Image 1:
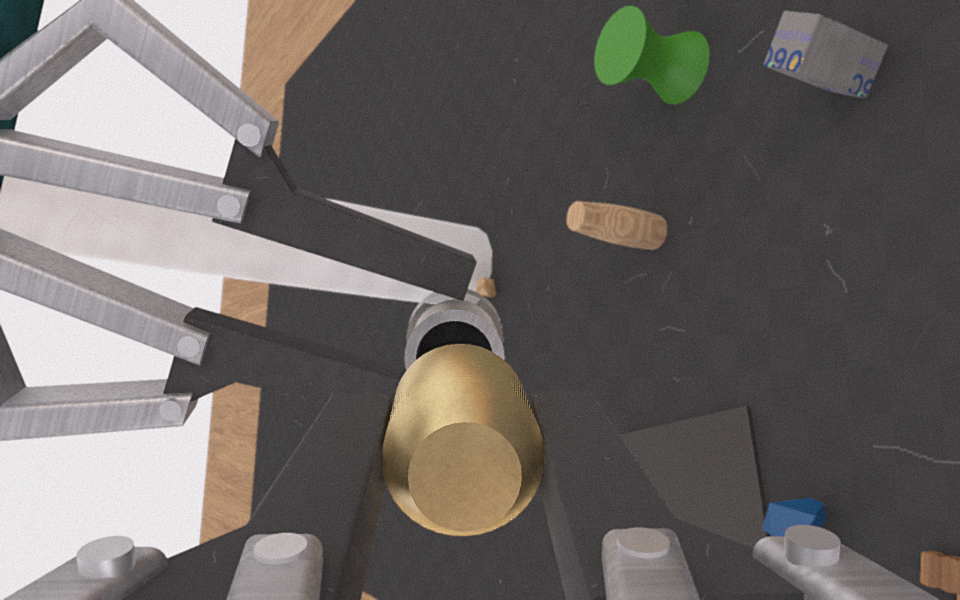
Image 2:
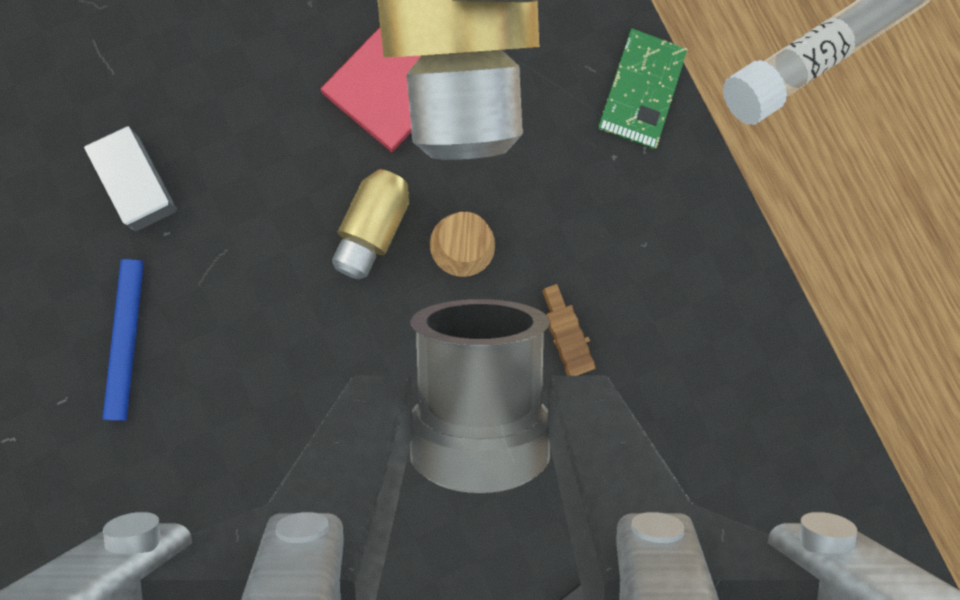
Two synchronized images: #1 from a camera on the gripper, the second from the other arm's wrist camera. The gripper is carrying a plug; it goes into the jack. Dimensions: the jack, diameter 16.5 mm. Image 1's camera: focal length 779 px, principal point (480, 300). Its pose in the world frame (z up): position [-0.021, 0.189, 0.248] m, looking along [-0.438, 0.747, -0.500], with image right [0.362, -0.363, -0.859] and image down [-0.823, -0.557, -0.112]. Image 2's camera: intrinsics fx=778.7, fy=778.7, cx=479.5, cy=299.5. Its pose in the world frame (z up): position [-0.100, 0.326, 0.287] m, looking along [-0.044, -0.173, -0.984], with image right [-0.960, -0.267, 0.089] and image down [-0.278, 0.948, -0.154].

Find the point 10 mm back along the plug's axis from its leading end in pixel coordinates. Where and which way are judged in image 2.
(463, 82)
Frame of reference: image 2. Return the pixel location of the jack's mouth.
(479, 320)
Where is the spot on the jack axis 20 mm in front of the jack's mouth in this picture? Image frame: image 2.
(479, 191)
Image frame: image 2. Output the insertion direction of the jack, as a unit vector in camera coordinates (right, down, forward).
[0.00, 0.95, 0.30]
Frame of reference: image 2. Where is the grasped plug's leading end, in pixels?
(468, 153)
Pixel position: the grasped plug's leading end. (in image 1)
(458, 388)
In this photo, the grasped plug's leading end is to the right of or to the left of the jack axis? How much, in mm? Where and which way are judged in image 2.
1.6 mm left
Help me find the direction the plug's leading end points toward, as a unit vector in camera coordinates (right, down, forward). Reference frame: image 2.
[0.07, 0.95, 0.31]
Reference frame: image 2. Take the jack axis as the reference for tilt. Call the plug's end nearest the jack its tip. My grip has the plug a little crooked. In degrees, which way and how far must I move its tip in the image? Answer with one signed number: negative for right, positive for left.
3.8°
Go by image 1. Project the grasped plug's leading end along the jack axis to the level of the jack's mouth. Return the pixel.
(458, 351)
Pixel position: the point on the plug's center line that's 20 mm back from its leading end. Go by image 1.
(460, 419)
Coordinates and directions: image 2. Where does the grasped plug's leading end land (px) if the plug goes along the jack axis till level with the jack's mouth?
(469, 319)
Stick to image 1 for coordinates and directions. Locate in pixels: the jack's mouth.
(454, 358)
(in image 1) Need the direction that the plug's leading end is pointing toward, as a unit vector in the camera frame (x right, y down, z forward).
[-0.05, -0.13, 0.99]
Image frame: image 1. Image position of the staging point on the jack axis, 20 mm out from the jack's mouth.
(453, 386)
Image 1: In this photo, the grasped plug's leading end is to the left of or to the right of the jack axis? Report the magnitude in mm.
0.8 mm right
